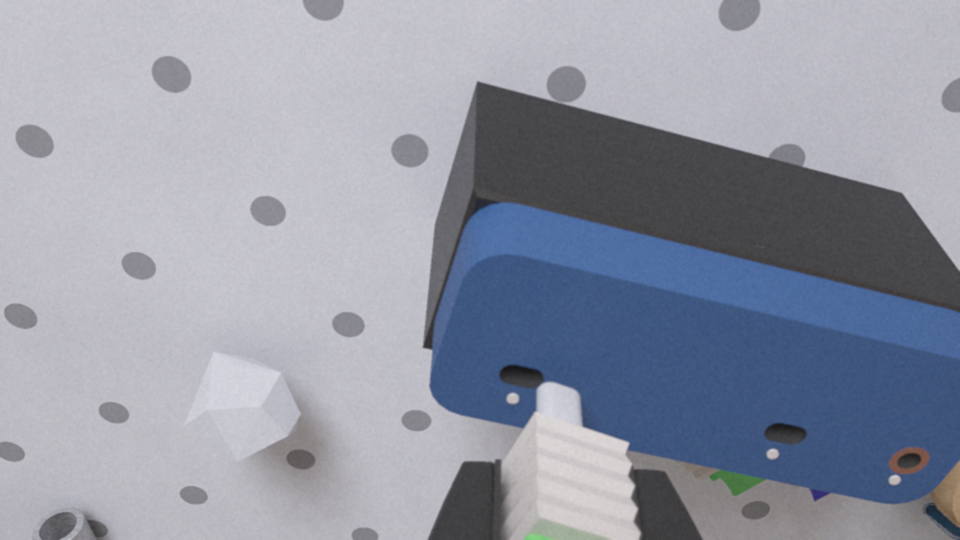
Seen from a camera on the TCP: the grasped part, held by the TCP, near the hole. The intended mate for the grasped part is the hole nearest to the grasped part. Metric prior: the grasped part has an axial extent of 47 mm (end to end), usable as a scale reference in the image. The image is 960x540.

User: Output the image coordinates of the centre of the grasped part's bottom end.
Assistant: (558, 394)
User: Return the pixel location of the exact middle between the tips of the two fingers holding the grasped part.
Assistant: (561, 479)
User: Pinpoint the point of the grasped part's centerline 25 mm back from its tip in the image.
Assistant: (563, 517)
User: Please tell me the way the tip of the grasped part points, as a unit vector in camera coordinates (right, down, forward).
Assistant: [0.05, -0.58, 0.81]
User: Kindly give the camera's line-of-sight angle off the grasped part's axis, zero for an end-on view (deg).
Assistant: 44°
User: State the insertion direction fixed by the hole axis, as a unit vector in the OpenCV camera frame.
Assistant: [0.02, -0.57, 0.82]
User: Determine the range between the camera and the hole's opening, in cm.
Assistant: 15.3 cm
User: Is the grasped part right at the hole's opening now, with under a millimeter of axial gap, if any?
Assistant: No
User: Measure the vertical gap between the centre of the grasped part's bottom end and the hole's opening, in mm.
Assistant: 4.5 mm
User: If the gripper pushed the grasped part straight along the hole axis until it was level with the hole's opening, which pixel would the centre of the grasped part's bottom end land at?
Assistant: (556, 376)
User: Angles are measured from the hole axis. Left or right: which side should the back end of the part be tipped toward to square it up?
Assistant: Right
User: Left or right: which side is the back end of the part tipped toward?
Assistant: Left
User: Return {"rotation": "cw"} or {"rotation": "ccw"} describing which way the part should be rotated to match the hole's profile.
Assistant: {"rotation": "ccw"}
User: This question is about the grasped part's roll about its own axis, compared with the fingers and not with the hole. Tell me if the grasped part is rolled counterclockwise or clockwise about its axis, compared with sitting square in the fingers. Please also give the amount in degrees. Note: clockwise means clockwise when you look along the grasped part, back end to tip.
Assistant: Clockwise, 21°
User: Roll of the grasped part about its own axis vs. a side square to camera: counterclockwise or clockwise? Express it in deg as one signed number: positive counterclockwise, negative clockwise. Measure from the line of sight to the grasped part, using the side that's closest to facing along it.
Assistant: -27
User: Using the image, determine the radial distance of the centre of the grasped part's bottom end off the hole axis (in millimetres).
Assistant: 5.9 mm
